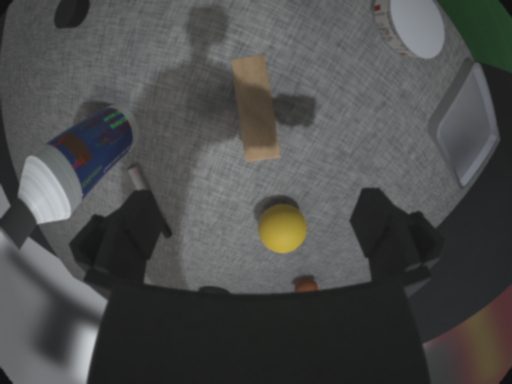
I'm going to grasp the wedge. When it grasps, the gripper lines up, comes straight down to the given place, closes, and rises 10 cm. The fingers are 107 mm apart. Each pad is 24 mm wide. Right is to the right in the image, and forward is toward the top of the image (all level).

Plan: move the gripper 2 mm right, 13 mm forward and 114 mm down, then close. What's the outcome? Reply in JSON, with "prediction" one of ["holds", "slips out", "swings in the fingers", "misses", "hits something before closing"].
{"prediction": "holds"}
